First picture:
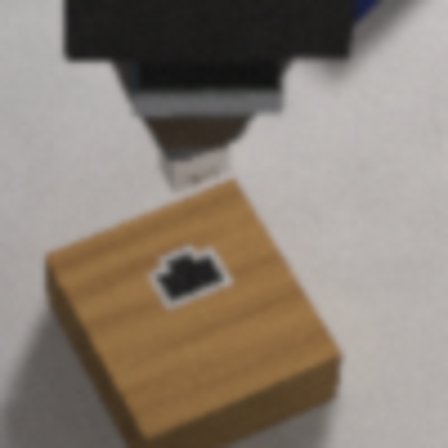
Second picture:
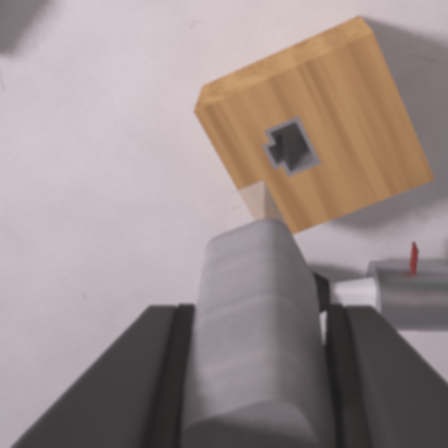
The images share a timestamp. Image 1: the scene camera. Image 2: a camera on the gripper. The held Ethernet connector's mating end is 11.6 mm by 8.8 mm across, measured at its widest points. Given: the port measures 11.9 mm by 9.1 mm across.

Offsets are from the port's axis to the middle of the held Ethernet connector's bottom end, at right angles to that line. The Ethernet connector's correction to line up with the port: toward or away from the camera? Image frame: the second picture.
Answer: Away
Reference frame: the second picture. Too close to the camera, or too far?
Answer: Too close.
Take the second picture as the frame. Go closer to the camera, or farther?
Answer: Farther.
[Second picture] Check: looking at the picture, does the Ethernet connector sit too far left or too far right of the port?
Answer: Too far left
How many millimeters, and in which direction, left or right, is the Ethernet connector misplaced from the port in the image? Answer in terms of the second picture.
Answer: 7.6 mm, left
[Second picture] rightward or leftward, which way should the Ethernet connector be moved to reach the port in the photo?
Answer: rightward
